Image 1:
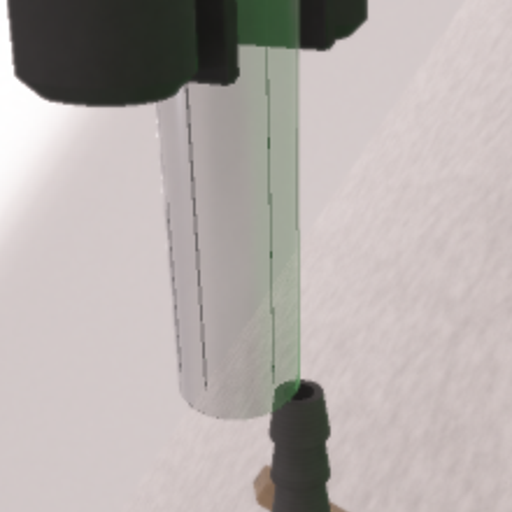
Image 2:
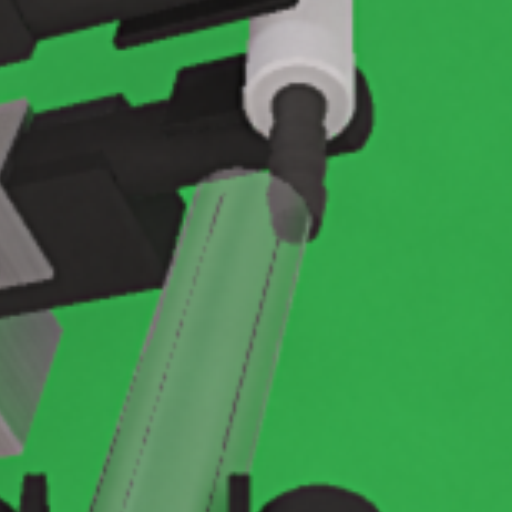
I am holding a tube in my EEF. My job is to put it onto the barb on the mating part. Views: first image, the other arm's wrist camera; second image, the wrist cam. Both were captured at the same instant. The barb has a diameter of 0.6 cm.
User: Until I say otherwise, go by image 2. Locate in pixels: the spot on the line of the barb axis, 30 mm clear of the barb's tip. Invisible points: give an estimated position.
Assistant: [291, 484]
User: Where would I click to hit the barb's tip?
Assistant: [296, 226]
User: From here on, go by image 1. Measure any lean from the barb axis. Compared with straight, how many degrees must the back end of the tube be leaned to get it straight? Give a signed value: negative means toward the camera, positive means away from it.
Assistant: +11°
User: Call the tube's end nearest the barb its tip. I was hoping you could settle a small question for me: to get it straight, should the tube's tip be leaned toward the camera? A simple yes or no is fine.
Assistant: Yes
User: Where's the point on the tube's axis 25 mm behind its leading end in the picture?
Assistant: [229, 142]
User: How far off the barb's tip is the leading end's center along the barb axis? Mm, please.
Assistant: 2.5 mm
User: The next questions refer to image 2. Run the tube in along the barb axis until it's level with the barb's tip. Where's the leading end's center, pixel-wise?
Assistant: [253, 192]
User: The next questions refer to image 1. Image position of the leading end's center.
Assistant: [239, 380]
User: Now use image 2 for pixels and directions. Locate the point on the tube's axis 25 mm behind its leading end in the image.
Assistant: [186, 436]
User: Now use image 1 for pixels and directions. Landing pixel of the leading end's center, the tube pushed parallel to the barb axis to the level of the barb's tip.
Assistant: [240, 404]
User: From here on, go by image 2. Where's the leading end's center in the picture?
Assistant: [252, 210]
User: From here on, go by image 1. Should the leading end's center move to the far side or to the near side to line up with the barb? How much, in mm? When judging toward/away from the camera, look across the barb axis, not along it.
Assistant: far side, 1.7 mm
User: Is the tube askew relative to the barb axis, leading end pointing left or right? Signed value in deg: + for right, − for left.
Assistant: 0
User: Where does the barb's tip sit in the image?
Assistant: [299, 391]
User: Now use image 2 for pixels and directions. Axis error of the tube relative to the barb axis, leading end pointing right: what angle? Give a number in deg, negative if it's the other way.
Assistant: 10
